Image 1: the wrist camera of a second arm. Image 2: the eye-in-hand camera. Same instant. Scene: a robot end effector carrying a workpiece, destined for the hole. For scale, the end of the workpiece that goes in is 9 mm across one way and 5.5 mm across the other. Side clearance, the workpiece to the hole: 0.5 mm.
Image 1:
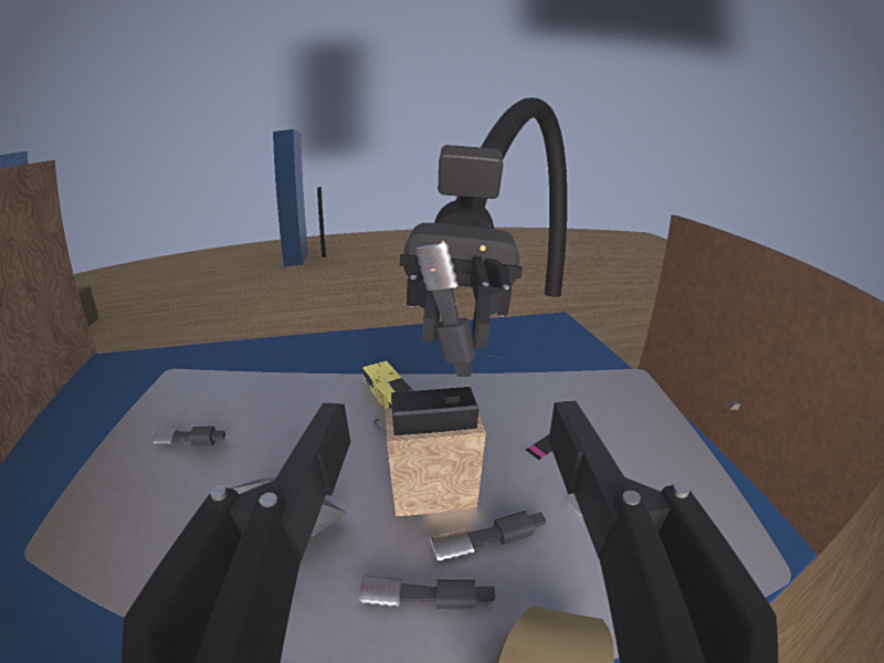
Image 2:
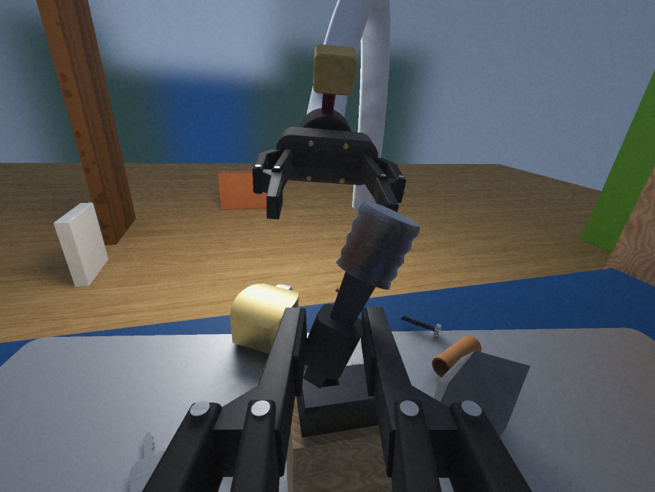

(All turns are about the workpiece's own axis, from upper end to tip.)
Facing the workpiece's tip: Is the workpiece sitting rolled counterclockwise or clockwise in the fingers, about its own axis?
counterclockwise
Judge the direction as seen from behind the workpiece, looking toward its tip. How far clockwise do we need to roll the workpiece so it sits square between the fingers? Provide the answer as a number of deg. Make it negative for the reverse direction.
-21
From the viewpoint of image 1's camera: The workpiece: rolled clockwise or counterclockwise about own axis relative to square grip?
clockwise
